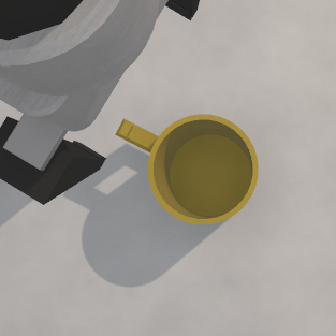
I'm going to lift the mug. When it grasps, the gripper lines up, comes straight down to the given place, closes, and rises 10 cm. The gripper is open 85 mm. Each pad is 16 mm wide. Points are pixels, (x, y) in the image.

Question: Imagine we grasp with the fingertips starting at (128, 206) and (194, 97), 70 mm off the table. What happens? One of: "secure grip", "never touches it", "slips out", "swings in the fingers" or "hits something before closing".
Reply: secure grip
